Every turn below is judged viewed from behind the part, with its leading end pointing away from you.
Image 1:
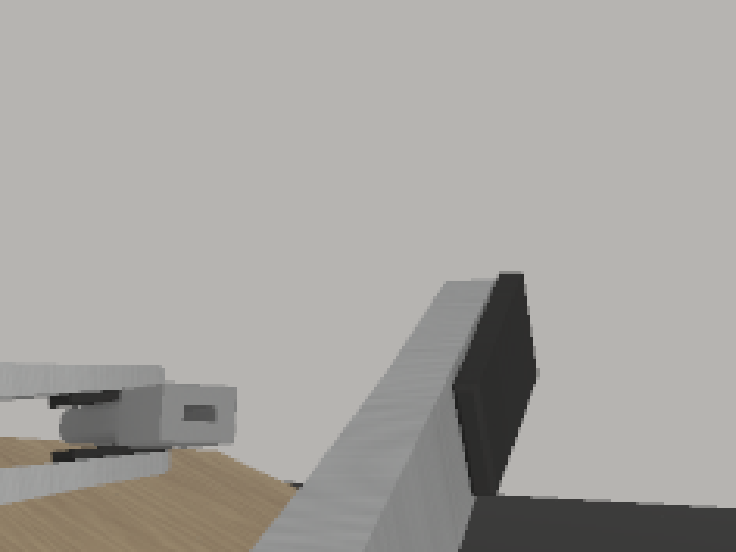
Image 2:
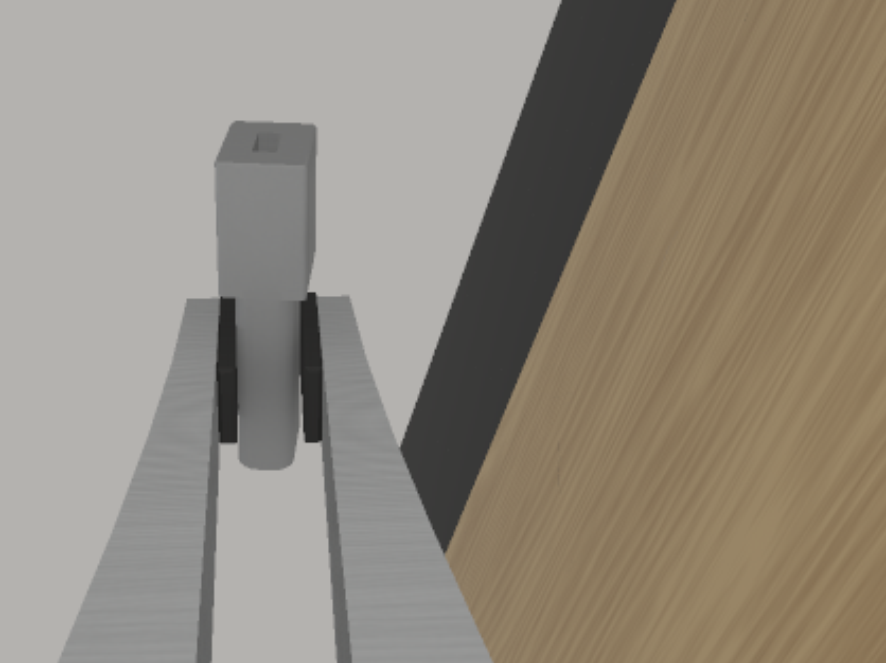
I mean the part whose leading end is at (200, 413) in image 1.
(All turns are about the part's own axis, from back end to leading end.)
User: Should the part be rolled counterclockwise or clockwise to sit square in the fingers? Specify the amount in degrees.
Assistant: clockwise, 7°
